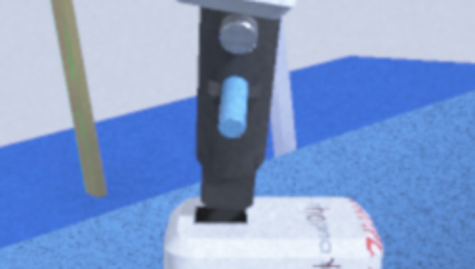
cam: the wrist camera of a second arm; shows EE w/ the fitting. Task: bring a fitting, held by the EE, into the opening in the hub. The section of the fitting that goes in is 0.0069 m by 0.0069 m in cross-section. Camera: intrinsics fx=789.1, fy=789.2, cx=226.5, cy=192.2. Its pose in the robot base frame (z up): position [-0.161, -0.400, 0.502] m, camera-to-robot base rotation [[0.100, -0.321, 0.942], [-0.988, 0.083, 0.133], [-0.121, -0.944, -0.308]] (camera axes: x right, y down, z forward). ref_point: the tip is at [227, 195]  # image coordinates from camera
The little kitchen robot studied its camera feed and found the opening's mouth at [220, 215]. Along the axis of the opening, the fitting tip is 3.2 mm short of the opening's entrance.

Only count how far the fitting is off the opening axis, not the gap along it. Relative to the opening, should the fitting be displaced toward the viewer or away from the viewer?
Away from the viewer
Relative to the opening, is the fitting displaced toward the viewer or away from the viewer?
Toward the viewer
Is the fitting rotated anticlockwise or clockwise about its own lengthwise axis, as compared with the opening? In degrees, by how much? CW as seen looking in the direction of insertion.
2 deg clockwise
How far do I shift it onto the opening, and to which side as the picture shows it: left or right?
0.9 mm to the left
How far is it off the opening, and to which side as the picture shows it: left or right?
0.9 mm to the right
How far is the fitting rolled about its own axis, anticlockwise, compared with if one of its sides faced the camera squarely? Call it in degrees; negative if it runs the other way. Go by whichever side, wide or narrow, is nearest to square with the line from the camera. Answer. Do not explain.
0
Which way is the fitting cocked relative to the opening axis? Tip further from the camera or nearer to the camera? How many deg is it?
27 deg further
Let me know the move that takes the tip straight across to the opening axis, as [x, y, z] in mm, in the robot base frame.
[1.1, 1.0, 0.1]
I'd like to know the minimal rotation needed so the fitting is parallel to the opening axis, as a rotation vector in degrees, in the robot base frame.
[-6, 26, 3]
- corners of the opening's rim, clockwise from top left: [195, 206], [247, 206], [247, 224], [192, 224]
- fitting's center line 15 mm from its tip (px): [233, 108]
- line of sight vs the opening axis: 70 deg
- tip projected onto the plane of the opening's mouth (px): [227, 217]
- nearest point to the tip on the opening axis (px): [220, 193]
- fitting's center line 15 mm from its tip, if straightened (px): [227, 85]
